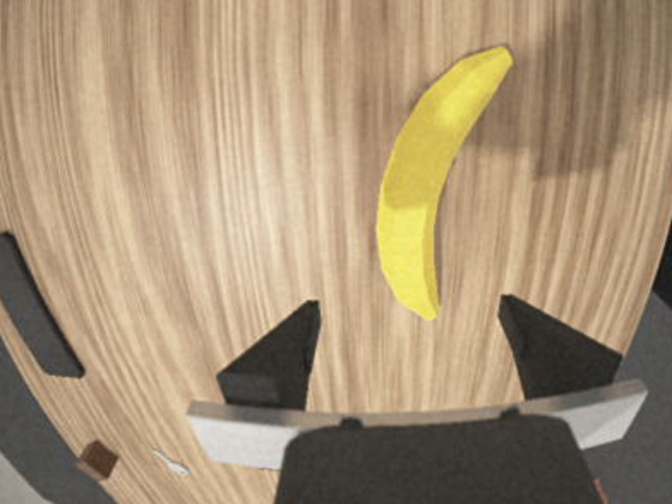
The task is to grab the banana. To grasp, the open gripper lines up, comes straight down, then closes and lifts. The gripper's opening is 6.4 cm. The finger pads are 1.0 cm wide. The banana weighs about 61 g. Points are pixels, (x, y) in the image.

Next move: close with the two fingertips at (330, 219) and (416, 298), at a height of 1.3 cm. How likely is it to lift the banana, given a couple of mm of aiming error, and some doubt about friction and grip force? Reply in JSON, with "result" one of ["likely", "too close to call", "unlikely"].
{"result": "unlikely"}
